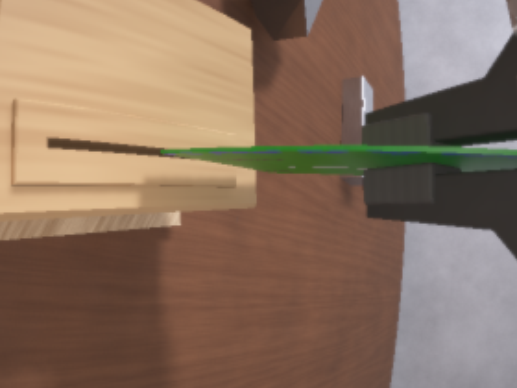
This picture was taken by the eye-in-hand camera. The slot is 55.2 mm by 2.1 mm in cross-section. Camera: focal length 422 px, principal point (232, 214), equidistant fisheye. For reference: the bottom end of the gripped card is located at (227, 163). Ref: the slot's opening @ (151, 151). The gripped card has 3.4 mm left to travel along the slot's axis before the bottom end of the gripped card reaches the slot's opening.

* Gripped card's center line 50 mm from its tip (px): (415, 166)
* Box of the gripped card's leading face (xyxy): [164, 150, 270, 172]
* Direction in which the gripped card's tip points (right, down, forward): [-0.84, -0.06, 0.53]
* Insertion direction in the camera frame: [-0.81, 0.00, 0.58]
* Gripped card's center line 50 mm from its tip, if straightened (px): (413, 150)
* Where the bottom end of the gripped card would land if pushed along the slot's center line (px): (217, 164)

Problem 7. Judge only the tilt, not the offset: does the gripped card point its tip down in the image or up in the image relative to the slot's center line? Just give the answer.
Up

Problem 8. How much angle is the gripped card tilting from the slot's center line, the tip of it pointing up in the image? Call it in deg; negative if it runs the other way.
4

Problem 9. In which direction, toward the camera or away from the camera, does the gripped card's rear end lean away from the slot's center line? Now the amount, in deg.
Away, 3°

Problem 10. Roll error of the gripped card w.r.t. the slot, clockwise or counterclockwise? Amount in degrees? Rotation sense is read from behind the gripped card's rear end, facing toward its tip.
Clockwise, 2°

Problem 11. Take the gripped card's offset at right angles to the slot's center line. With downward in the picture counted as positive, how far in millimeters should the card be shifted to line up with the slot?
-5.1 mm

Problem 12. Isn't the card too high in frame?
No

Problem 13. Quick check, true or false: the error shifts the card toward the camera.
False

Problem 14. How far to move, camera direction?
24.4 mm toward the camera.
